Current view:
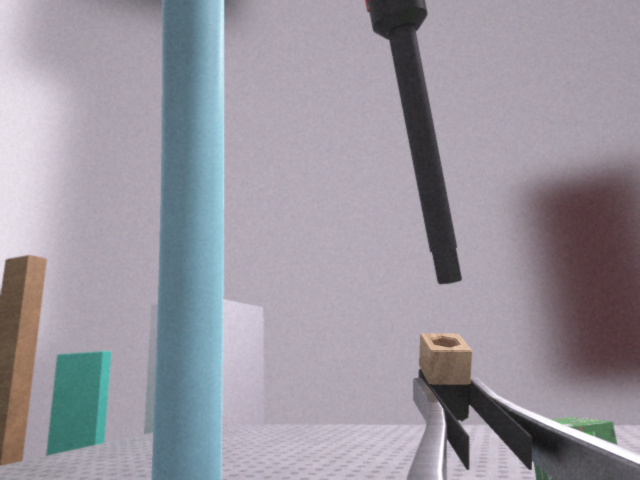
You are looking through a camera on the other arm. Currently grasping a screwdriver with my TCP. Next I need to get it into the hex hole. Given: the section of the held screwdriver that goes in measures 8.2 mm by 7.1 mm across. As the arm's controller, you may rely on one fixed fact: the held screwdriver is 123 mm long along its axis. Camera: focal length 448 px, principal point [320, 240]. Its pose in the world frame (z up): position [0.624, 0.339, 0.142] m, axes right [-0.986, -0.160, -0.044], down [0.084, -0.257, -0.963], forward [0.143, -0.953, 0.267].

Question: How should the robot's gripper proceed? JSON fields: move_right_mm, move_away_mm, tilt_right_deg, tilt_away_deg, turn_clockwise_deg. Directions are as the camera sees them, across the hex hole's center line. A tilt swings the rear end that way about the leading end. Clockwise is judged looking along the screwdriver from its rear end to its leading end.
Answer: {"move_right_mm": -0.5, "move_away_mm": 1.8, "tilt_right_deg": 13, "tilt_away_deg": -5, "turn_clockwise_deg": -11}
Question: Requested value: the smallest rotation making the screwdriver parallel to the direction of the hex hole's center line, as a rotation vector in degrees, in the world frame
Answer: [-7, -11, 4]
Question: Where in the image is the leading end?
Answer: [449, 281]
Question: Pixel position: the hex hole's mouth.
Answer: [445, 341]
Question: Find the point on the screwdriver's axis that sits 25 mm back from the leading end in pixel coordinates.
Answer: [434, 201]
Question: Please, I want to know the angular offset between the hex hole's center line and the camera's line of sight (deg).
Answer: 69 deg
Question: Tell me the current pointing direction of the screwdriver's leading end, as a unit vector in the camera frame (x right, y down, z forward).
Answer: [0.19, 0.98, 0.02]
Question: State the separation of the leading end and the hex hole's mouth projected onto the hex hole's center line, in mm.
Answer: 19.9 mm
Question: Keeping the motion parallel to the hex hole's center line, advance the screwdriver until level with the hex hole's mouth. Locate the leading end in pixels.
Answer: [446, 343]
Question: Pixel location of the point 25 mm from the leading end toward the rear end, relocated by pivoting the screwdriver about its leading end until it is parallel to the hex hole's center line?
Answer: [453, 199]
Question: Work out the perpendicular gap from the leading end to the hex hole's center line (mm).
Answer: 1.9 mm
